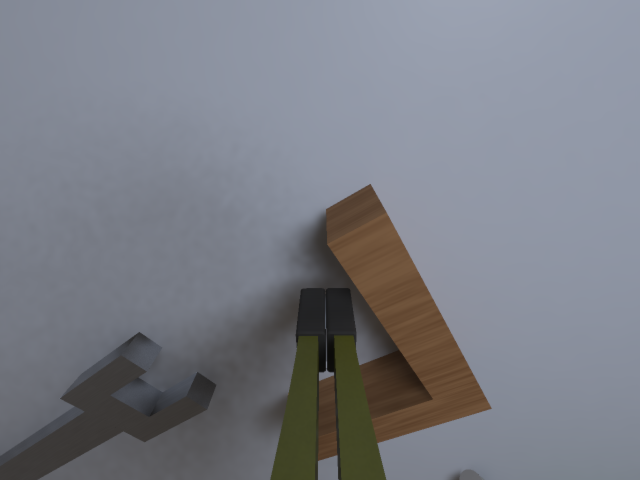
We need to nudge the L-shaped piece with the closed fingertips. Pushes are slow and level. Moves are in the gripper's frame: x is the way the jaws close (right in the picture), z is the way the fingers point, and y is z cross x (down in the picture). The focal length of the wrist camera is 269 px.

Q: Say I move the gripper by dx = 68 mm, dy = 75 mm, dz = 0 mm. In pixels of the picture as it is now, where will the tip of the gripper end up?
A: [458, 417]

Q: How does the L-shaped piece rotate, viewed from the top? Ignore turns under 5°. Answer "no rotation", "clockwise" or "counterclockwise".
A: no rotation
